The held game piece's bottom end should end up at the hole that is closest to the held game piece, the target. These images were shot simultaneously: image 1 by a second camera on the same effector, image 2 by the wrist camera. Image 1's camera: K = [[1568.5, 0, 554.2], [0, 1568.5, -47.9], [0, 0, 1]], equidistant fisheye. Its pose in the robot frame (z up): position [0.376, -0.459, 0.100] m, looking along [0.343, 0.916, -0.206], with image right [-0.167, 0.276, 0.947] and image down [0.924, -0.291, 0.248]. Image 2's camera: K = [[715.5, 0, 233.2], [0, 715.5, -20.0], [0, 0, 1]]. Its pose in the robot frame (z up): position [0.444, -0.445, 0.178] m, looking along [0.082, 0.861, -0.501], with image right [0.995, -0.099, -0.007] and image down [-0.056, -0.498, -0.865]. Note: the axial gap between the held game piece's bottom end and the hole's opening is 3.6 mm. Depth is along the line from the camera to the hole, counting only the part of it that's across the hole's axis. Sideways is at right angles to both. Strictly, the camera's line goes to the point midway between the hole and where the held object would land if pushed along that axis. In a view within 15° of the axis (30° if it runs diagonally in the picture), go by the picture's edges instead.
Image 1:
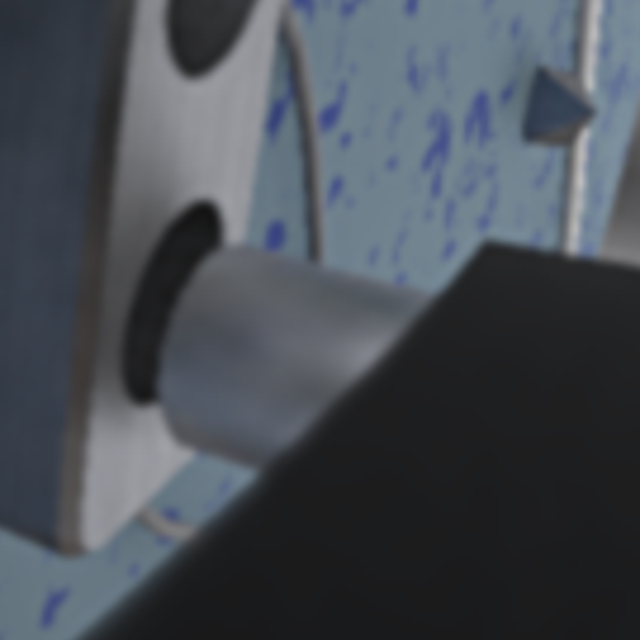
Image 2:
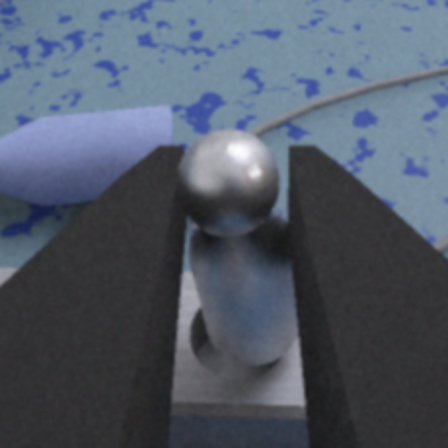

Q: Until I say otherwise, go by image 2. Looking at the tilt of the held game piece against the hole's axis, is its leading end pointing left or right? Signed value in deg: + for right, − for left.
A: 6.4
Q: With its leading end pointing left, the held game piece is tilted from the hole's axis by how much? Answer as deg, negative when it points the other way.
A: -6.4
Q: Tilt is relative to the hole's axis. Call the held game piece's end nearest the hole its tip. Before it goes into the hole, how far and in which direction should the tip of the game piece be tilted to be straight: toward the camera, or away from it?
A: 5.0° toward the camera
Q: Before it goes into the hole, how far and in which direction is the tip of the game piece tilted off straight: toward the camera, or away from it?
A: 5.0° away from the camera
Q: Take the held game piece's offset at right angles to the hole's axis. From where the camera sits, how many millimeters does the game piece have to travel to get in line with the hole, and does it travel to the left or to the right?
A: 3.0 mm, to the left
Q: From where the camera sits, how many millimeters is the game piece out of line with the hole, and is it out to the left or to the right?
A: 3.0 mm, to the right
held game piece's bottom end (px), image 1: (212, 345)
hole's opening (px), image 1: (176, 303)
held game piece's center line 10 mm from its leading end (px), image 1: (317, 376)
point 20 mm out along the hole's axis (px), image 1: (394, 379)
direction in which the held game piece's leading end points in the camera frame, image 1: [-0.94, -0.15, 0.31]
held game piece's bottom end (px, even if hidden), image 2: (254, 317)
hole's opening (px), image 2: (238, 332)
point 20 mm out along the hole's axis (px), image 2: (238, 262)
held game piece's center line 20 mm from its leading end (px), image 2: (242, 255)
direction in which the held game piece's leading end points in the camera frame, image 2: [0.12, 0.81, 0.57]
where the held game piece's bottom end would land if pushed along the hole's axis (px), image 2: (254, 329)
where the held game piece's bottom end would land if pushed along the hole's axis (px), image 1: (175, 331)
